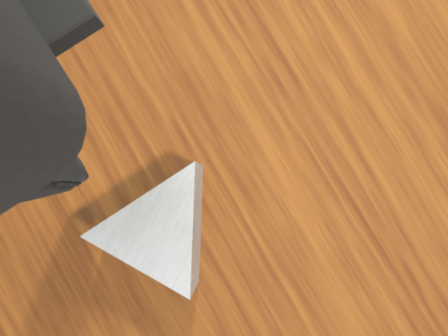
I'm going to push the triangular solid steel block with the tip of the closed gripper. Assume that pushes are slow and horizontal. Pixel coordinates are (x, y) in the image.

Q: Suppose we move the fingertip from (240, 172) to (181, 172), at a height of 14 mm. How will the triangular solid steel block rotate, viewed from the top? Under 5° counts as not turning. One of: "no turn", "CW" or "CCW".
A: CCW
